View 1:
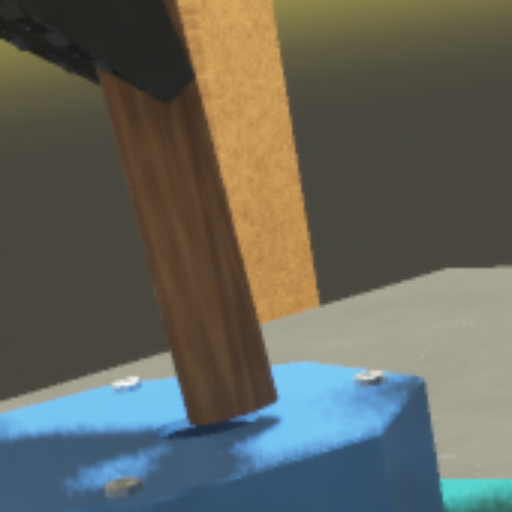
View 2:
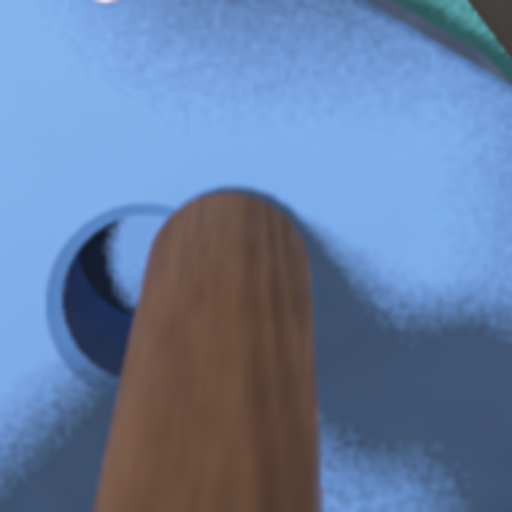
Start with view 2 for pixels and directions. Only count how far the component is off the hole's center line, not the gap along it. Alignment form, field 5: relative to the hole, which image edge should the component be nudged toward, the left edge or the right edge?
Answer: Left edge
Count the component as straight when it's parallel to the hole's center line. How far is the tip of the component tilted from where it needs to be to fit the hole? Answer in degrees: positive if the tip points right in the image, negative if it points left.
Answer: +2°
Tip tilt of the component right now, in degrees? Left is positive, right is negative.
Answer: -2°
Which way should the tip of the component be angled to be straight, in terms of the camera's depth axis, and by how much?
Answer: Away from the camera, 5°
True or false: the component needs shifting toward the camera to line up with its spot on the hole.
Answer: False
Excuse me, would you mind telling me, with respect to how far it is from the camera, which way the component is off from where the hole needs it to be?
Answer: Too near the camera
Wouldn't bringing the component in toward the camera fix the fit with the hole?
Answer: No
